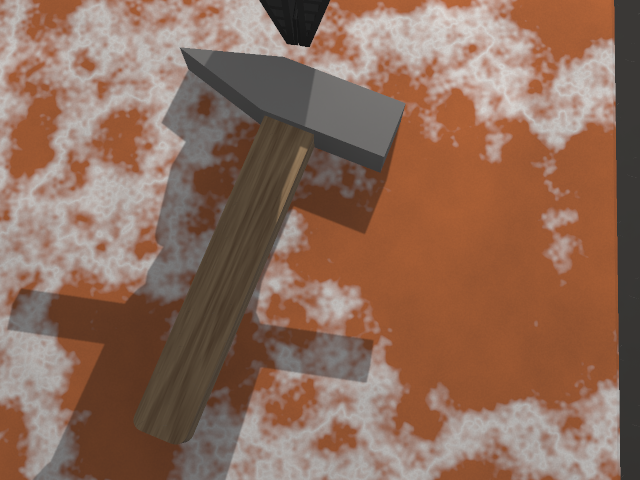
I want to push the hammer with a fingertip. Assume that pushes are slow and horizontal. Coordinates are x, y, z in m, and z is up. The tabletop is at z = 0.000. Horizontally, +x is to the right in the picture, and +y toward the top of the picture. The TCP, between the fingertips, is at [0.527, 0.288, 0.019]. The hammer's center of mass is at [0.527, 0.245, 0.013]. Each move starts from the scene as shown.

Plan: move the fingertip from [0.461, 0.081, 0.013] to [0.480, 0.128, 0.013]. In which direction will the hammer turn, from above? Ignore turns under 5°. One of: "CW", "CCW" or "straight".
straight

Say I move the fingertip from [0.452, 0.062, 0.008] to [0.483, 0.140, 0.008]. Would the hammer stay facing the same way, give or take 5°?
Yes.

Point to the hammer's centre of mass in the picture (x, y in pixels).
[301, 120]
